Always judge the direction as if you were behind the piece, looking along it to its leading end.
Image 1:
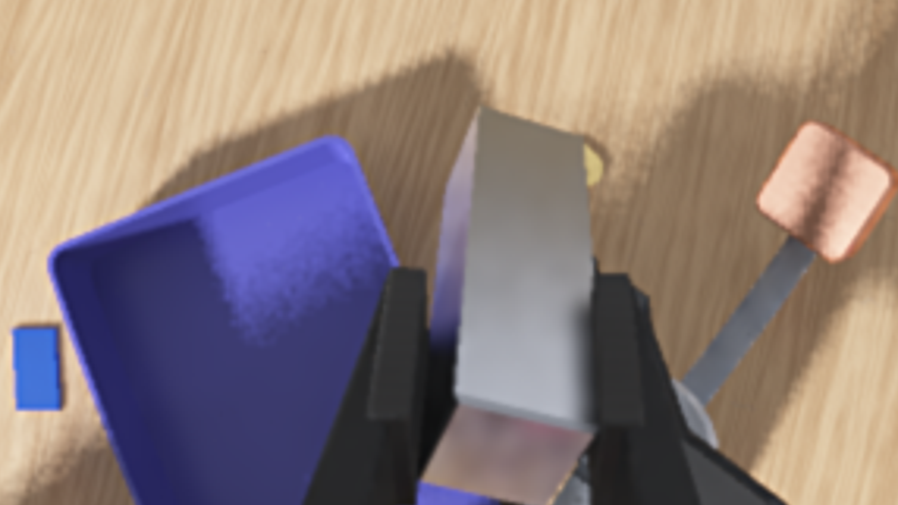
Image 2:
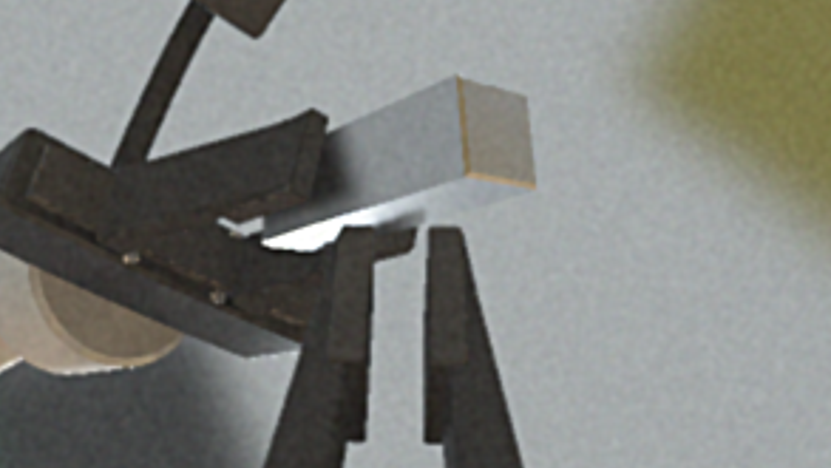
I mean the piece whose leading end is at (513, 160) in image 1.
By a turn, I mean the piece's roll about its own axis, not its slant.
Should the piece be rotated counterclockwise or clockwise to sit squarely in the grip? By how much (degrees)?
18° counterclockwise

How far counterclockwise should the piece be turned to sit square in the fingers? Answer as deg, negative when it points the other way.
18

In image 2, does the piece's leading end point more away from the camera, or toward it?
Toward
